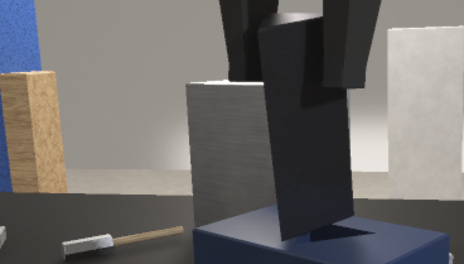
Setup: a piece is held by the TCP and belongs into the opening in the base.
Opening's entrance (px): (326, 231)
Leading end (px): (306, 220)
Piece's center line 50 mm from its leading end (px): (295, 103)
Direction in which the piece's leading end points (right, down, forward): [0.09, 0.91, 0.39]
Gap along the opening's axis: 5.0 mm
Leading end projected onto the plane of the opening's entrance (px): (307, 232)

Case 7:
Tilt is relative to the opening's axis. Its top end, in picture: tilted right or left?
left

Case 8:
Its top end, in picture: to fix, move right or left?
right

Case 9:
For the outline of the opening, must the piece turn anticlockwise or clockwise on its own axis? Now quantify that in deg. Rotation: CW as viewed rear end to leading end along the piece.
Clockwise, 10°

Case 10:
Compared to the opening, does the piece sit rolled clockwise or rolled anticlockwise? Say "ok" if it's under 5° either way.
Anticlockwise

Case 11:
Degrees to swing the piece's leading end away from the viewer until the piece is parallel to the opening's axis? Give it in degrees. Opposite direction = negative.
-12

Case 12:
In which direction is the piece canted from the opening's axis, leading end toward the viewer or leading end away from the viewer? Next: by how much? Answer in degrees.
Away, 12°
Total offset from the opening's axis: 8.1 mm
